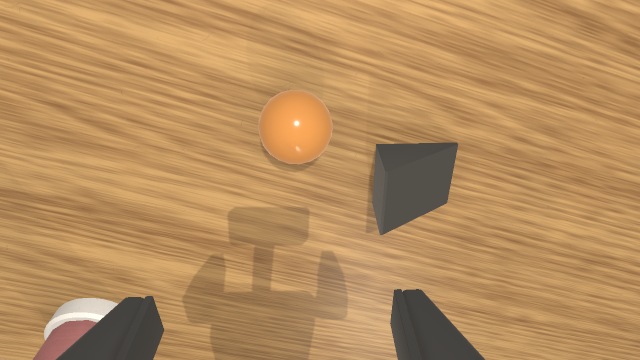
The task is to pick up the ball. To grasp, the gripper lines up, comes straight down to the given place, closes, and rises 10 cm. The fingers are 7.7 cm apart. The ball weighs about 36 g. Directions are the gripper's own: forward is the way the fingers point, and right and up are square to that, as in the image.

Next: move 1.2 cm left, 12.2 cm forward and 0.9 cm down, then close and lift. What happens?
The fingers miss it, and close on air.

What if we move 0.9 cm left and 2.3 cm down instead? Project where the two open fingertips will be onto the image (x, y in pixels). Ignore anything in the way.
(149, 357) and (361, 351)

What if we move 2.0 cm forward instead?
(177, 269) and (382, 264)
